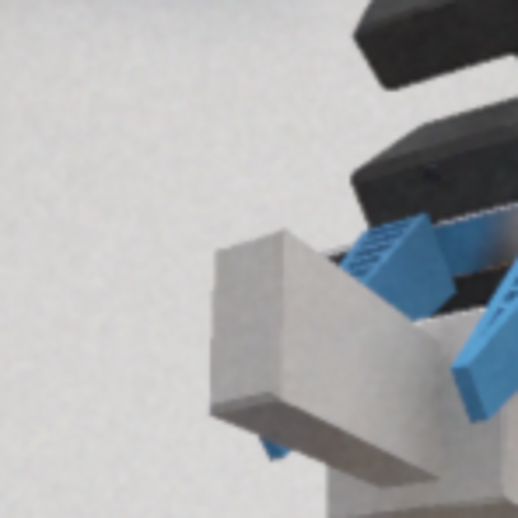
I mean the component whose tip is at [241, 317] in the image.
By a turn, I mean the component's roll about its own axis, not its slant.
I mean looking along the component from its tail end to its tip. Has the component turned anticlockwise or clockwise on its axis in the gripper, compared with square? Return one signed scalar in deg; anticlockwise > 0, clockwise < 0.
0

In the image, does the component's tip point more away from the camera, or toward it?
Toward

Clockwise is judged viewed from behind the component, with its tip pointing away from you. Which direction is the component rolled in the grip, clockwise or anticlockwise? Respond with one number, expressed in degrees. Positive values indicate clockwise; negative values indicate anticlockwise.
0
